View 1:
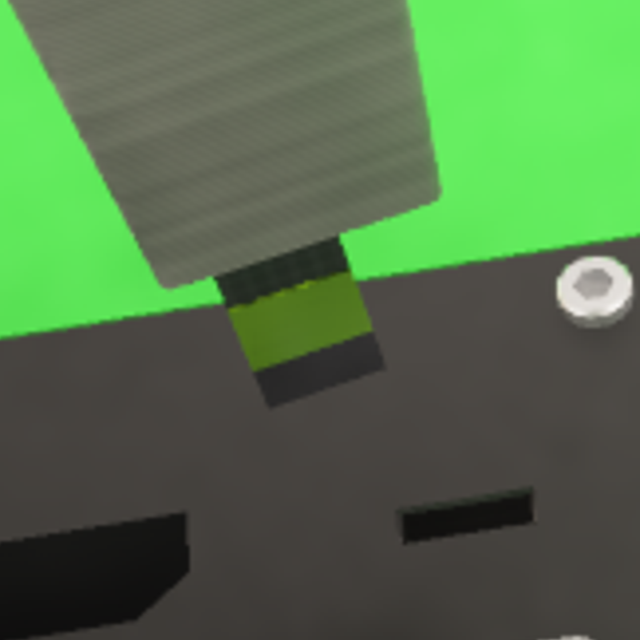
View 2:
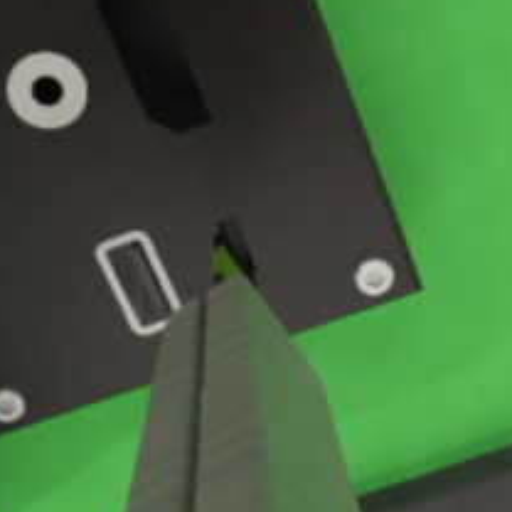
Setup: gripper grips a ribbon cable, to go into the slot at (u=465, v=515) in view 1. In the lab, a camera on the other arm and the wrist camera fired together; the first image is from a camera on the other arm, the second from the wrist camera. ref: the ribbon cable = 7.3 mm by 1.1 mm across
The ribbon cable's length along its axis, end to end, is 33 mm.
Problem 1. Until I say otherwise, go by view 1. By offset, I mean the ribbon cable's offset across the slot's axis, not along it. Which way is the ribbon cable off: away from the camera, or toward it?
away
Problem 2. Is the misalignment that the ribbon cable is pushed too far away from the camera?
Yes
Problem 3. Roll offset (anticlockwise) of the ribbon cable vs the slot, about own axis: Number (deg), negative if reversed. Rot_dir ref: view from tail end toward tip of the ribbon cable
12
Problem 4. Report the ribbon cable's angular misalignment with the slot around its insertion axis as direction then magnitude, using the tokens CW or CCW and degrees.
CCW 12
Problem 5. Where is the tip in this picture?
[325, 381]
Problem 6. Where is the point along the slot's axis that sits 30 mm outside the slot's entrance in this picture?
[376, 227]
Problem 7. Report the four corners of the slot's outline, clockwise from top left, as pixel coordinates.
[399, 512], [529, 491], [532, 519], [401, 540]
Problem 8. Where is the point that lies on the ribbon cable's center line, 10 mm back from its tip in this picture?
[287, 284]
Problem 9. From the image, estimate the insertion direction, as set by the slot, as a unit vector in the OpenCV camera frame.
[0.07, 0.54, 0.84]
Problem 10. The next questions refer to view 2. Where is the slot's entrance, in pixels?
[237, 249]
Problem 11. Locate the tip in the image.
[235, 256]
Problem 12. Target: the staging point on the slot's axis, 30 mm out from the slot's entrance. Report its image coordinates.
[243, 376]
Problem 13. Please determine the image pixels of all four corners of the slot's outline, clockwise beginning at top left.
[217, 225], [232, 219], [256, 272], [241, 278]
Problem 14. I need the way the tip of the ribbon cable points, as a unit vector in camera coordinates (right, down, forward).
[0.02, -0.39, 0.92]
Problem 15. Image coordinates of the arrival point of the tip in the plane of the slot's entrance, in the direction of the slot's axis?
[233, 206]
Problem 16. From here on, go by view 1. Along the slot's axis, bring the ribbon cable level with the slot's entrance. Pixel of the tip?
[370, 507]
